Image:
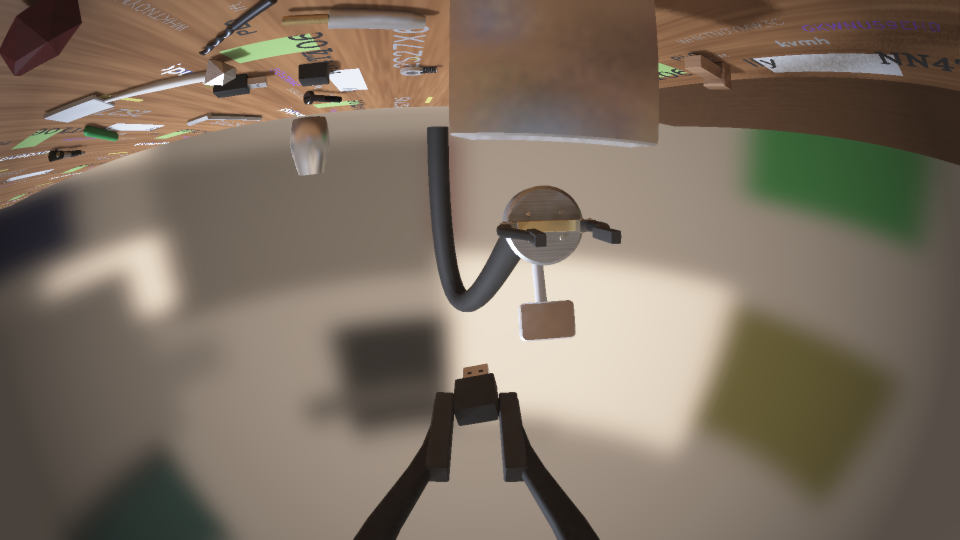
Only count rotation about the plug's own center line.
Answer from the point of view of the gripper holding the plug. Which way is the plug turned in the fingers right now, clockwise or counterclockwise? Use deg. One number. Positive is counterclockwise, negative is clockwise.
13
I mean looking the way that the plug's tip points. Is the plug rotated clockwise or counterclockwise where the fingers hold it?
Counterclockwise
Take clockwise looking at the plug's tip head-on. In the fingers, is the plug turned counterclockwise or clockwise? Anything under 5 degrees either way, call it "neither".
Clockwise
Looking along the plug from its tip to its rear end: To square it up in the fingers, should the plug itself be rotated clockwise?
No
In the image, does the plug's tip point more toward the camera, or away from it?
Away
